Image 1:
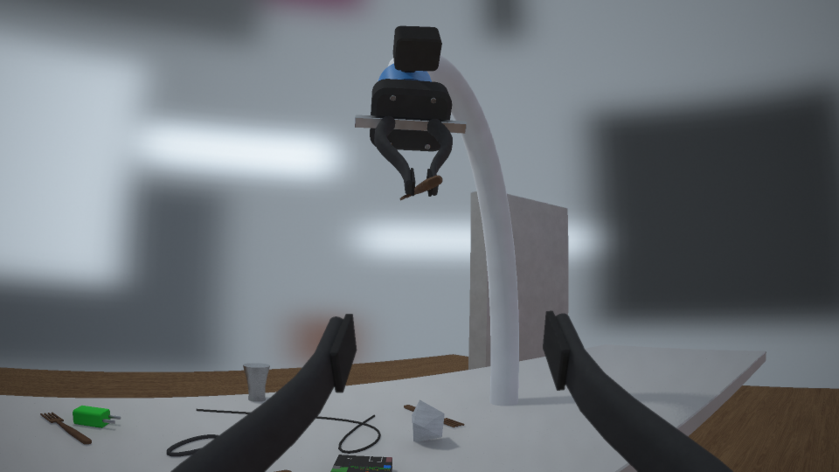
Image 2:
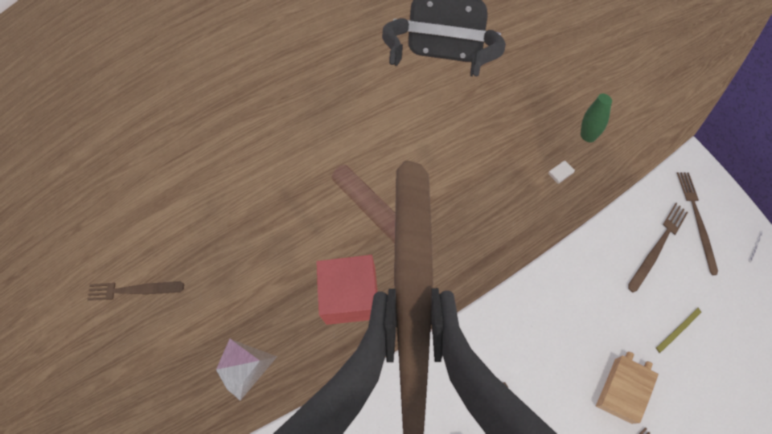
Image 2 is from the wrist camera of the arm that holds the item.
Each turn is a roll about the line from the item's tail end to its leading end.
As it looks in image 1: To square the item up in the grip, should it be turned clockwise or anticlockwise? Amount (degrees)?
23.5 deg clockwise
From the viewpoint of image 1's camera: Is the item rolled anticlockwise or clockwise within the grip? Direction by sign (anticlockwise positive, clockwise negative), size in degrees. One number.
23.5
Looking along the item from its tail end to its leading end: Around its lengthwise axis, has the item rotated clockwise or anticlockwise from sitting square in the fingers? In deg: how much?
23.5 deg clockwise
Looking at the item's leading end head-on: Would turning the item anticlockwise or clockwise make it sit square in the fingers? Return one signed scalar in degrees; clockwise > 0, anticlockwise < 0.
23.5
